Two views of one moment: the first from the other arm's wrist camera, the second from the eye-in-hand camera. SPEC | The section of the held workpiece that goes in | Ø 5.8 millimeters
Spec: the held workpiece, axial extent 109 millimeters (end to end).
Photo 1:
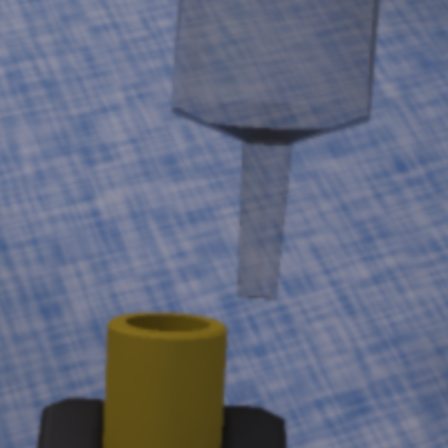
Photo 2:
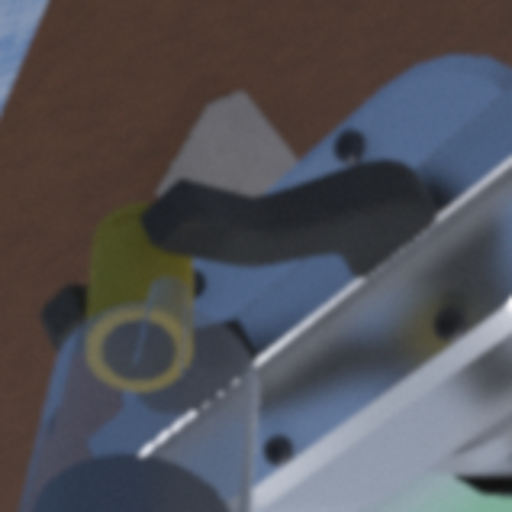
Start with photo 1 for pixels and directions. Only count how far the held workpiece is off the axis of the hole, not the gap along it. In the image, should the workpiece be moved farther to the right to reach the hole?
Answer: No

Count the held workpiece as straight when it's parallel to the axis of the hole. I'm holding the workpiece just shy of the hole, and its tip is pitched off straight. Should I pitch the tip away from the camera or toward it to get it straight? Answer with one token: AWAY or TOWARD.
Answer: AWAY

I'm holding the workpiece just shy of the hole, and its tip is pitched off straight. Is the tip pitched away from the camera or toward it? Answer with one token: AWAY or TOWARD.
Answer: TOWARD

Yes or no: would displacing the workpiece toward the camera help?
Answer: Yes

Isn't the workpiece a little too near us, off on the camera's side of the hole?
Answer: No
